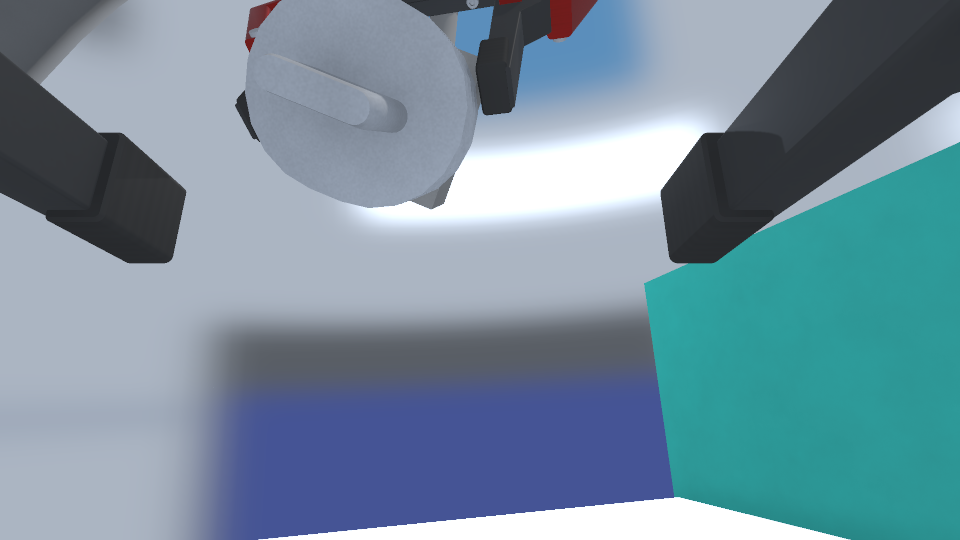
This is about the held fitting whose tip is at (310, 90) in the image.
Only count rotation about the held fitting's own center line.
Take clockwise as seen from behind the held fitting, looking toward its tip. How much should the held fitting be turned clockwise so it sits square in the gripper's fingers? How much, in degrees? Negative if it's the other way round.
27
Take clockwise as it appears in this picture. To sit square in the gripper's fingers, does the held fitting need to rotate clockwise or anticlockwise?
anticlockwise
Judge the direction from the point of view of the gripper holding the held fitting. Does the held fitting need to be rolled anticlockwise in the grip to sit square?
no
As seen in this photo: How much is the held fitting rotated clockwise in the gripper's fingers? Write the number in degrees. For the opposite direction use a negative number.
27
